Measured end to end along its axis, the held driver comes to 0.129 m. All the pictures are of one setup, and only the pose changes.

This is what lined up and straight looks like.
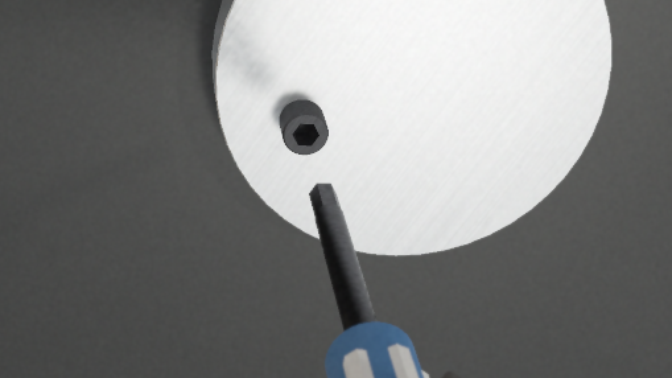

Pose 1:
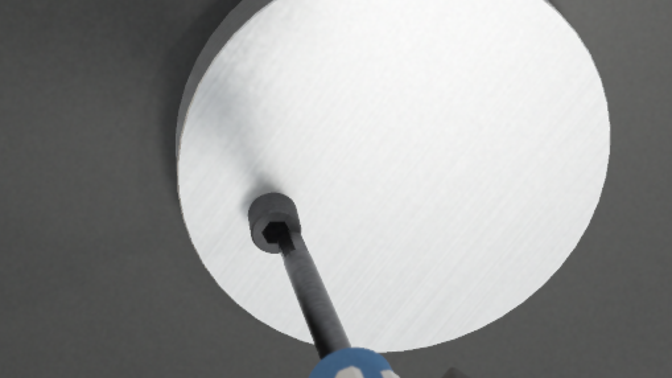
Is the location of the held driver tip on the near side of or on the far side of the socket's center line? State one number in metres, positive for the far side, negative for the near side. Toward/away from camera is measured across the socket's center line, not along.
+0.0023
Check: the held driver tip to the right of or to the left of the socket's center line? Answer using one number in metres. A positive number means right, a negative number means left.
+0.0023
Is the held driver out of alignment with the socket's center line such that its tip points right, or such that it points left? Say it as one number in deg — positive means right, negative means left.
-4
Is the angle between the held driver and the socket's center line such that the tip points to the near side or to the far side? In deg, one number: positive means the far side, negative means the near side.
+5
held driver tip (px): [289, 241]
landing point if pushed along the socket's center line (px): [289, 239]
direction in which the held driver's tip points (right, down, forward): [-0.27, -0.37, 0.89]

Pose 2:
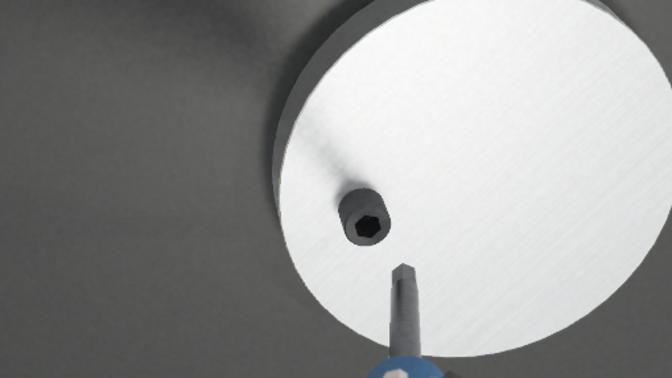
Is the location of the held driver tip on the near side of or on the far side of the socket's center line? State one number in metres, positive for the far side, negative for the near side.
+0.0087
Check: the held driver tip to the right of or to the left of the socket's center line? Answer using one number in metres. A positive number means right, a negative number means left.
+0.0037
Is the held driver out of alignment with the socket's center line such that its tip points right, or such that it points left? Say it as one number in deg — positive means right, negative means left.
+7
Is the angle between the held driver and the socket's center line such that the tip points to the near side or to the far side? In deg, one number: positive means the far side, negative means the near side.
+15
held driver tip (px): [404, 274]
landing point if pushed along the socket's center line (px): [395, 252]
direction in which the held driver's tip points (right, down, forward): [-0.03, -0.28, 0.96]

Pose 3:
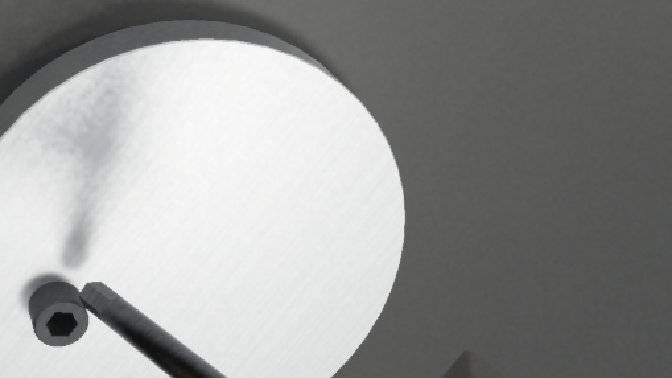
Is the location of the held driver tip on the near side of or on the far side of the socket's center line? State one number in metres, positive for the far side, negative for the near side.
-0.0053
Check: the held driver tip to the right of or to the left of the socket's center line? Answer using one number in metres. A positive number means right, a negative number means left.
+0.0069
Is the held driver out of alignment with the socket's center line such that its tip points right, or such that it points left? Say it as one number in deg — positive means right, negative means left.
-17
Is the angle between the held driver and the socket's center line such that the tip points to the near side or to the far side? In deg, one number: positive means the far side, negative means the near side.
0
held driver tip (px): [91, 293]
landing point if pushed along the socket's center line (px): [90, 290]
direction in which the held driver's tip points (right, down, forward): [-0.65, -0.30, 0.70]

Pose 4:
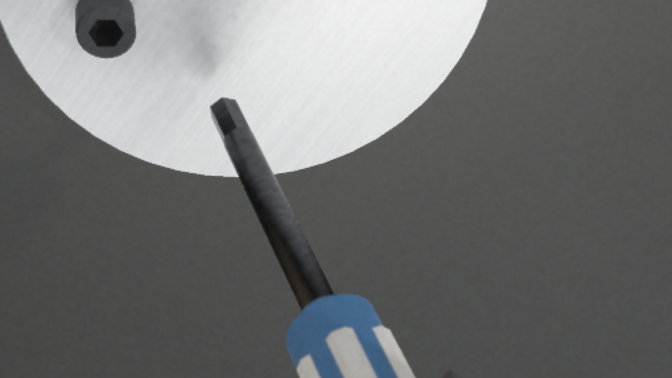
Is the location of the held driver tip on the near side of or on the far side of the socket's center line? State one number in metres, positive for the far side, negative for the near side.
+0.0165
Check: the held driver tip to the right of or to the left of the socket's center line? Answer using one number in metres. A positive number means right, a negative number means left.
+0.0187
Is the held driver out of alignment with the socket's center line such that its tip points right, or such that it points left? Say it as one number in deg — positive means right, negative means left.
-10
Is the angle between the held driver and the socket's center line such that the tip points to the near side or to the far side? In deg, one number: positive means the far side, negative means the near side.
-8
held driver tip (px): [223, 107]
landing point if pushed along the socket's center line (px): [221, 101]
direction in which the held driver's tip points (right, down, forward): [-0.40, -0.64, 0.66]

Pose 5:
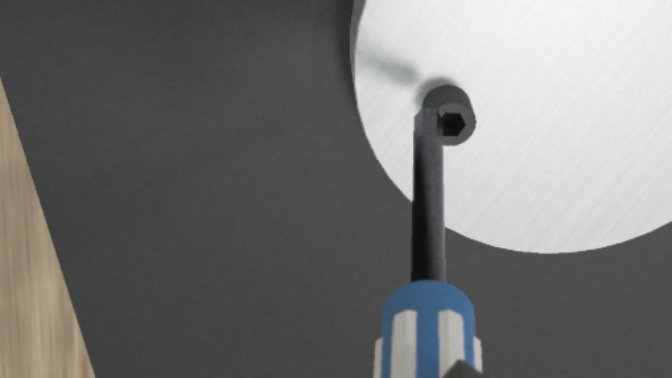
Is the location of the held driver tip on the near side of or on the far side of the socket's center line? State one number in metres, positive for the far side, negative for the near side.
-0.0050
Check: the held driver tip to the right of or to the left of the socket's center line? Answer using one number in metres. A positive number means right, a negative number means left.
-0.0041
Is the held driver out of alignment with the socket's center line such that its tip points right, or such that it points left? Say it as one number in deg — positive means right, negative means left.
+8
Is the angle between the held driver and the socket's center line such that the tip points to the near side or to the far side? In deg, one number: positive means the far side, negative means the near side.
-4
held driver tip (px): [428, 117]
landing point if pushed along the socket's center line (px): [425, 108]
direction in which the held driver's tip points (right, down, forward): [0.00, -0.59, 0.80]

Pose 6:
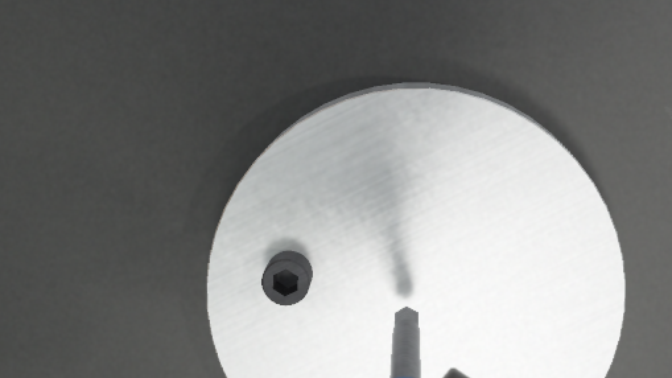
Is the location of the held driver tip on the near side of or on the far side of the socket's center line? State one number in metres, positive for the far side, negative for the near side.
+0.0016
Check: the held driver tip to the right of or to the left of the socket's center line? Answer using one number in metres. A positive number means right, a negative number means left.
+0.0269
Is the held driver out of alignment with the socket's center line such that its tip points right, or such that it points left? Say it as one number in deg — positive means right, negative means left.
0
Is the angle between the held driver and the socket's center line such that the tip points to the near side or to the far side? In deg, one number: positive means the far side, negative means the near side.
0
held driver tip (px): [406, 318]
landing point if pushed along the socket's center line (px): [406, 315]
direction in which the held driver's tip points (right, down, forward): [-0.01, -0.19, 0.98]

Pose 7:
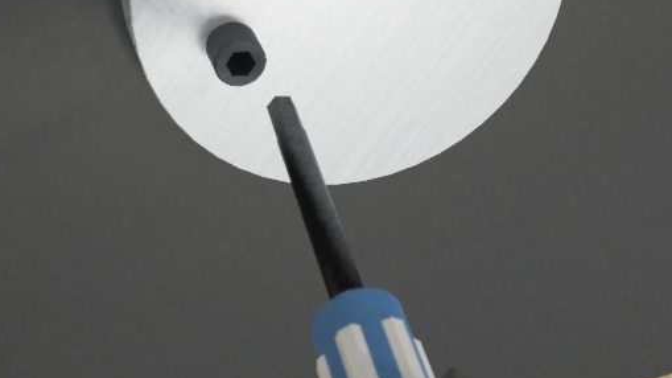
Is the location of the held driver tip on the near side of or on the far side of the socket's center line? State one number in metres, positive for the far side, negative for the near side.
+0.0052
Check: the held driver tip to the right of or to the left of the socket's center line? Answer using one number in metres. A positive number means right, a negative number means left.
+0.0032
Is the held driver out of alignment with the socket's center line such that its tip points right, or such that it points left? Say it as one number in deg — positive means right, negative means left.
+5
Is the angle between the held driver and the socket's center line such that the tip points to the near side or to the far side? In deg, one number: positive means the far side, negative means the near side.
-4
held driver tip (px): [280, 105]
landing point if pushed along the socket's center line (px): [265, 77]
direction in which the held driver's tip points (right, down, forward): [-0.30, -0.64, 0.71]
